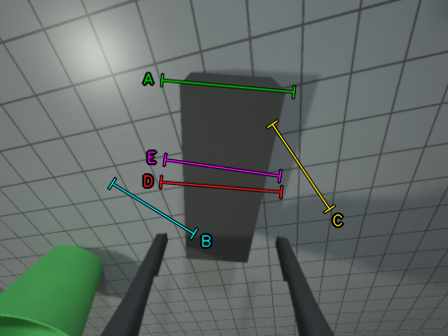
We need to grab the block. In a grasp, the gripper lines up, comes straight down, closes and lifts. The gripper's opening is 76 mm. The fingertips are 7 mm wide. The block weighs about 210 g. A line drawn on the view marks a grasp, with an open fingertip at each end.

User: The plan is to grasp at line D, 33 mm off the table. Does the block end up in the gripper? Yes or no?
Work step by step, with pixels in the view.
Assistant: Open fingertips: (161, 182) and (281, 192)
Way in: clear.
The fingers overlap it by 8 mm from their tips.
Width at the pads: 46 mm
Once gripped, the pads press on it head-on.
Weight: about 210 g
Center of mass: (223, 180), 2 mm horizontally from the middle of where it's gripped
The pads can hold that.
Answer: Yes
